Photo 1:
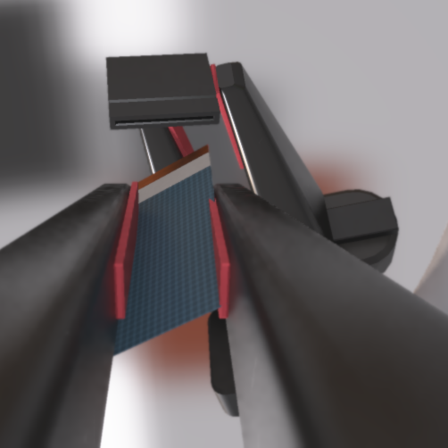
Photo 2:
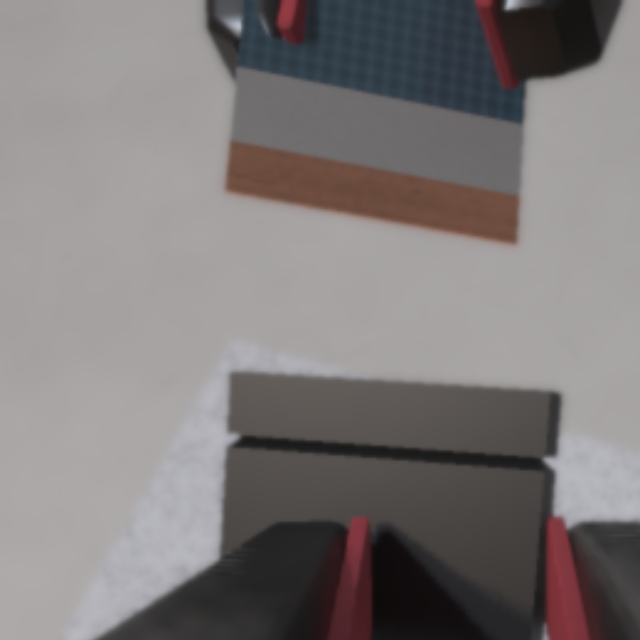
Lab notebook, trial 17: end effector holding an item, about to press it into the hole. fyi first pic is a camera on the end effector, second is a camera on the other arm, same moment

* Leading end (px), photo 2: [373, 219]
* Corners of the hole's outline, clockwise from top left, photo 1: [116, 121], [213, 116], [212, 119], [116, 124]
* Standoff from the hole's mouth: 11.7 mm

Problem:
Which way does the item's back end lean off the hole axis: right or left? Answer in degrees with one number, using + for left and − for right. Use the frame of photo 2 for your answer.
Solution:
-0.6
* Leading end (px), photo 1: [165, 168]
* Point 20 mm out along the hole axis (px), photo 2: [411, 116]

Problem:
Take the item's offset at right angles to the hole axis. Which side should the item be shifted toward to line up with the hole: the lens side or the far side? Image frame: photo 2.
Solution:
the far side
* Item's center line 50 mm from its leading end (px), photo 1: [162, 318]
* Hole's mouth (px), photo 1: [165, 120]
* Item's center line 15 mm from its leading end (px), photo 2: [388, 38]

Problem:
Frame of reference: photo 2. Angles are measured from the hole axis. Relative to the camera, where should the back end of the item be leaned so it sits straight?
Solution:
Toward the camera
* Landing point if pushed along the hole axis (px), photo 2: [363, 377]
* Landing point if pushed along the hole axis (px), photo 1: [160, 133]

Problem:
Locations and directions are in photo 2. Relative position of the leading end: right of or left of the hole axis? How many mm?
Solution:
Left, 2.3 mm

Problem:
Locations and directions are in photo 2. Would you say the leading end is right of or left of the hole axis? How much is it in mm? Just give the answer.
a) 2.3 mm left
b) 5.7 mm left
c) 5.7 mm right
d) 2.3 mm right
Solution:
a

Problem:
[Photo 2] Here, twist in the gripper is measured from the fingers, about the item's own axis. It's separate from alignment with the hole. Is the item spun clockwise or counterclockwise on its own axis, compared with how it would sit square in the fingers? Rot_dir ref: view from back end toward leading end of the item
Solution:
Counterclockwise

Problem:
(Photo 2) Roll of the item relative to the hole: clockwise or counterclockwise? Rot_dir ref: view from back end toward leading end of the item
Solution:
Counterclockwise

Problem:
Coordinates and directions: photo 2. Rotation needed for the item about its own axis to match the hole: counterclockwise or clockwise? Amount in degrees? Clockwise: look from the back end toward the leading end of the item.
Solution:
Clockwise, 31.5°
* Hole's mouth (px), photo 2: [393, 381]
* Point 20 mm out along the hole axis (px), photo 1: [174, 183]
